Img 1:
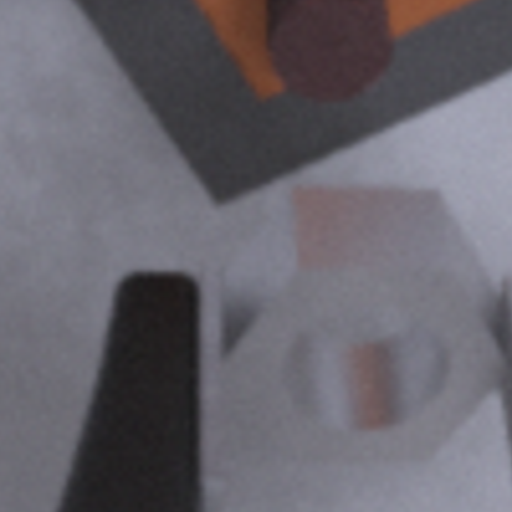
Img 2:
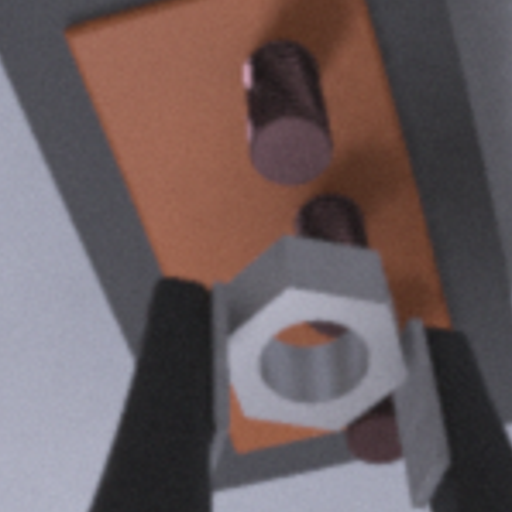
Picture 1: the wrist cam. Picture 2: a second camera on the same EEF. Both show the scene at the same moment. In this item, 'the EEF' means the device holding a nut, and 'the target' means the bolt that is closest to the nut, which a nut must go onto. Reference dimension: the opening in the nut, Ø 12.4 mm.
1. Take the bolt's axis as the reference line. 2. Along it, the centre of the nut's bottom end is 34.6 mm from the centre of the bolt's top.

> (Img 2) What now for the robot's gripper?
It's lined up and straight, so push it straight on.
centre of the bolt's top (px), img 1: (331, 53)
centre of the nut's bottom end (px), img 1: (356, 285)
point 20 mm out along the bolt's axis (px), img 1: (345, 177)
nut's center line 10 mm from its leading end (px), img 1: (365, 368)
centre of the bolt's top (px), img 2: (291, 152)
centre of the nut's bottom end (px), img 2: (308, 306)
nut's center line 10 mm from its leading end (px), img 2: (314, 361)
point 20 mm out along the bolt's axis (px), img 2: (300, 235)
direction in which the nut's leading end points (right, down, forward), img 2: [0.05, -0.53, 0.85]
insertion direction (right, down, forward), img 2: [0.05, -0.53, 0.85]
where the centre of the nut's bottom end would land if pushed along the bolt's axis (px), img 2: (291, 152)
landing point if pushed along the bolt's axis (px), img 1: (331, 53)
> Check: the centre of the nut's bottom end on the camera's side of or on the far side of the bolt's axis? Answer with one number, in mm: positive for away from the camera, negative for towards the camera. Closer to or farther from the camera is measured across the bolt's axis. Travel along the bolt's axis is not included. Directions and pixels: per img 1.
0.0
